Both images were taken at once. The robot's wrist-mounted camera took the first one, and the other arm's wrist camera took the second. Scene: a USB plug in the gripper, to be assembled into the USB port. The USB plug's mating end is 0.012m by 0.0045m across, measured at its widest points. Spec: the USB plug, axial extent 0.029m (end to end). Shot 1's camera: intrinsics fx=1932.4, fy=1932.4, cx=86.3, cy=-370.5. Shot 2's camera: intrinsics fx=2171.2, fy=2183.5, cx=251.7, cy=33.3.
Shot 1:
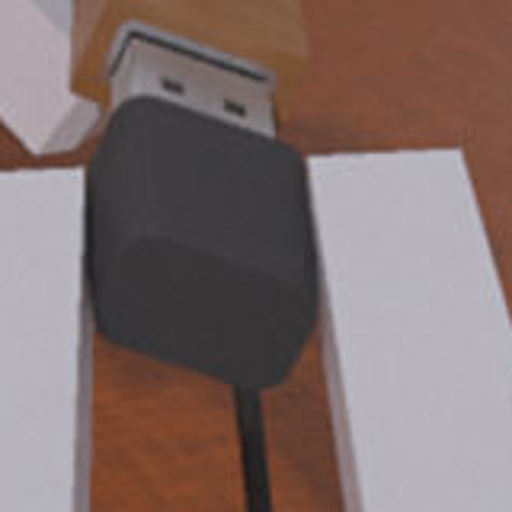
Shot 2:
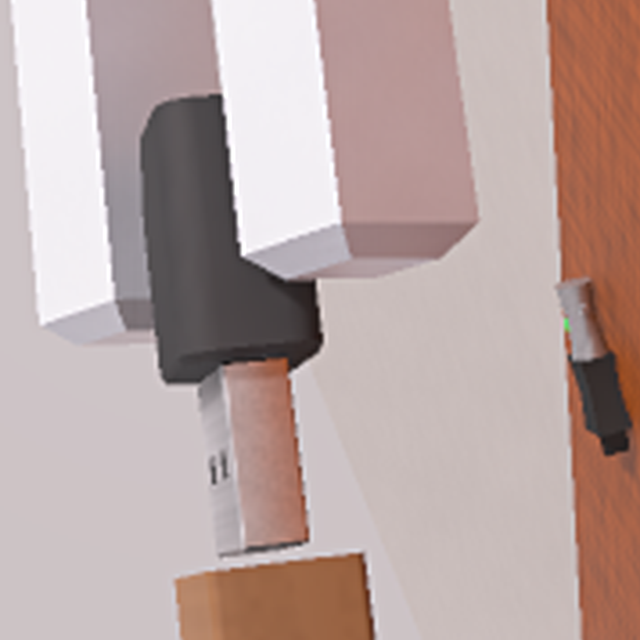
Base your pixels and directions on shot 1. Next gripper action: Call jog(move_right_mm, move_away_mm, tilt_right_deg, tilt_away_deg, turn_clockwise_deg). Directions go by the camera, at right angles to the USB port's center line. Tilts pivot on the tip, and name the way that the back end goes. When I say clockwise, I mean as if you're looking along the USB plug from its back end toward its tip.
jog(0.0, 0.1, 0, 0, 0)

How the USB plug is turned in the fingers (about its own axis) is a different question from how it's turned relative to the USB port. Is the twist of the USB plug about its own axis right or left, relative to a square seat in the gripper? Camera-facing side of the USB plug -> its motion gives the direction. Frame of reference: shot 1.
Right

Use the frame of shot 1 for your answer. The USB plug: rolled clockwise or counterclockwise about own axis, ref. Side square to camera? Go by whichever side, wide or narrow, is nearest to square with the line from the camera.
Clockwise
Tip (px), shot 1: (189, 82)
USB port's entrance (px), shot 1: (189, 77)
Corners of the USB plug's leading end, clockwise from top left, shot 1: (131, 35), (268, 84), (247, 129), (111, 81)
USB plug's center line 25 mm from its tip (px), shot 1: (203, 274)
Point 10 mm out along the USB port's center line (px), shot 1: (193, 145)
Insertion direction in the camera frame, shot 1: [0.01, -0.30, 0.95]
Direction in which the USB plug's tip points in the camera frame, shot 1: [0.01, -0.30, 0.95]
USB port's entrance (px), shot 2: (264, 566)
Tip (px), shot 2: (262, 551)
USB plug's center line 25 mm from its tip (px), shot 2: (218, 179)
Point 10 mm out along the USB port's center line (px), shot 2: (246, 413)
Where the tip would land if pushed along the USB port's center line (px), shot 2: (263, 566)
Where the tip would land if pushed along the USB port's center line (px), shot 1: (189, 76)
